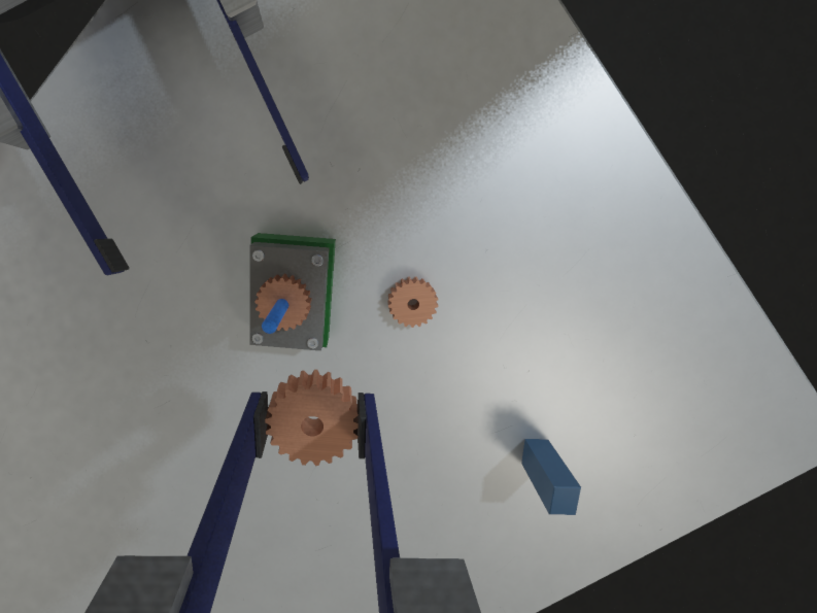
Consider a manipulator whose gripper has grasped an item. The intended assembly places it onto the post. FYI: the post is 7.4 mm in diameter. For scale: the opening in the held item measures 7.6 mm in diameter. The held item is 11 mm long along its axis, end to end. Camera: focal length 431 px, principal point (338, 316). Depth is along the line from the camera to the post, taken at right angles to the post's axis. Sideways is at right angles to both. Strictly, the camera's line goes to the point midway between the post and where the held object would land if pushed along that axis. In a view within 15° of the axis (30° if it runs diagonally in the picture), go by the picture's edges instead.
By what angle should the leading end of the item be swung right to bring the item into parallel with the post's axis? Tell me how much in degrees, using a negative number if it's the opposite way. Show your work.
Leading end at (314, 409)
10 mm back along its center line: (312, 425)
If it were straight, that would be at (310, 425)
The difference has a component of 1.5 px right
At about 2.96 px/mm, that's 1.5 / 2.96 = 0.5 mm
Its rear end leans asin(0.5 / 10) = 3° that way, so its leading end points left
So: +3
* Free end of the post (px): (268, 327)
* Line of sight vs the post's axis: 24°
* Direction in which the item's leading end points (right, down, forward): [0.00, -0.32, 0.95]
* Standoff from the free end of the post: 61.6 mm
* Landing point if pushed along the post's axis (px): (327, 344)
